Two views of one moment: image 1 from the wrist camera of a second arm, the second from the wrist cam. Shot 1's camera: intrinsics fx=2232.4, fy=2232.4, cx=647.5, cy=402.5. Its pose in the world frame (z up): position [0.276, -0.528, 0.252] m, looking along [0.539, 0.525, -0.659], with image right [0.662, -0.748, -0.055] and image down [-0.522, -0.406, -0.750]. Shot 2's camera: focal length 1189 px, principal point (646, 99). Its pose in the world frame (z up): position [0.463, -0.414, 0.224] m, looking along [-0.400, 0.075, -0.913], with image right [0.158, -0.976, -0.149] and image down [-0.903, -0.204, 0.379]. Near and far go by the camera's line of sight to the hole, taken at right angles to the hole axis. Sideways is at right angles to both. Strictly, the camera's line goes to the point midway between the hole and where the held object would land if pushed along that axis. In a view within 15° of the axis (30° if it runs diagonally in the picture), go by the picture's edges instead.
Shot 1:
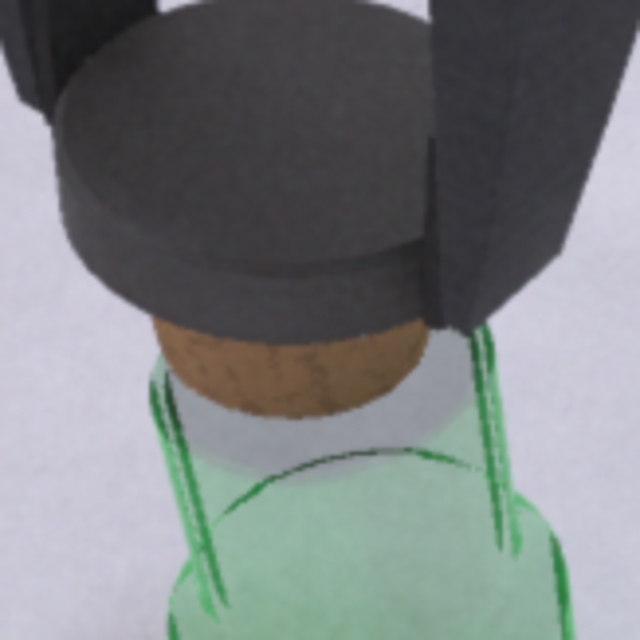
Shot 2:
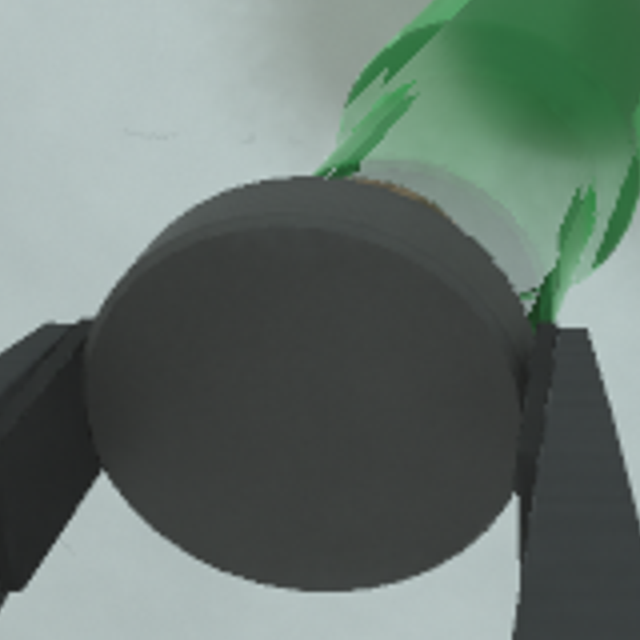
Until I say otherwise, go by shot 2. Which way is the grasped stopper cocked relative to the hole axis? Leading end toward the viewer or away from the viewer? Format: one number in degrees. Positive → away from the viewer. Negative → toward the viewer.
+7

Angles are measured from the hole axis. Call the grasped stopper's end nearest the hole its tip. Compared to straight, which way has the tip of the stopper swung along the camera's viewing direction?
Away from the camera

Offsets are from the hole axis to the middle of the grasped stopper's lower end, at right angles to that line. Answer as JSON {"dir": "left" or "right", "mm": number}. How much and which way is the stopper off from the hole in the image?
{"dir": "left", "mm": 5}

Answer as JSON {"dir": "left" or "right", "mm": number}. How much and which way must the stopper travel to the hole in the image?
{"dir": "right", "mm": 5}

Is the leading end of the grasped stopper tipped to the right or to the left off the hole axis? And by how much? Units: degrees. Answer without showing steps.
6 degrees left

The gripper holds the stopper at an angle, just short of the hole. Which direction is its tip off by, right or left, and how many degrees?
Left, 6 degrees
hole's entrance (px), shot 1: (322, 364)
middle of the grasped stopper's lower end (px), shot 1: (294, 324)
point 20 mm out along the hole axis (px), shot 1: (290, 207)
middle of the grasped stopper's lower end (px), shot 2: (364, 285)
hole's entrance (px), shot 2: (409, 290)
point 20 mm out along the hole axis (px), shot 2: (346, 389)
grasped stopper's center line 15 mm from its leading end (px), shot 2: (334, 354)
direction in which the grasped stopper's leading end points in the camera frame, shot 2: [0.00, -0.35, 0.94]
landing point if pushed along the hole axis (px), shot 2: (371, 275)
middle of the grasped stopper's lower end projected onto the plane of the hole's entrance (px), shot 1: (298, 341)

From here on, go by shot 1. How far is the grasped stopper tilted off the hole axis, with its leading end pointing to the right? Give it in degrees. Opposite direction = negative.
-8
